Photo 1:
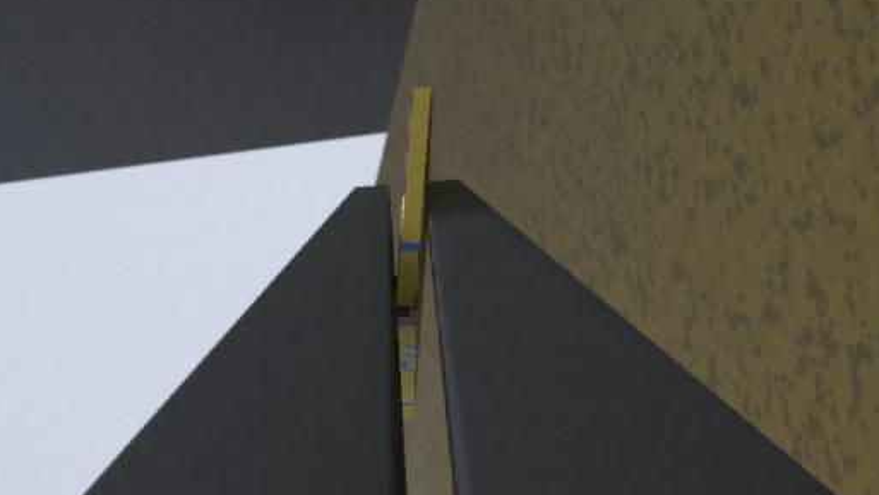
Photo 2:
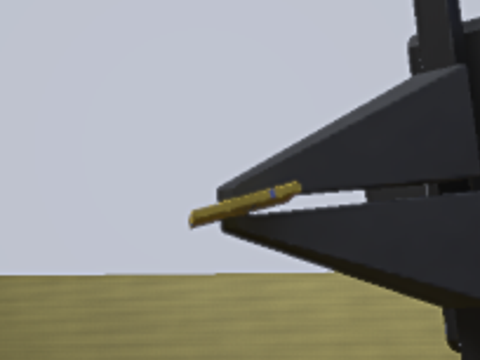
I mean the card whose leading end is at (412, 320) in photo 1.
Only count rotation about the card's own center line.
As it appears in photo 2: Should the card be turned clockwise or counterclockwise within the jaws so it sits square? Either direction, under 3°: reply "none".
clockwise
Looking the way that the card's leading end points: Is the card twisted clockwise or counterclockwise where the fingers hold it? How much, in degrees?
8° clockwise
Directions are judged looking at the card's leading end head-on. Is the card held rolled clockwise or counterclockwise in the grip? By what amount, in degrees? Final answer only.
8° counterclockwise
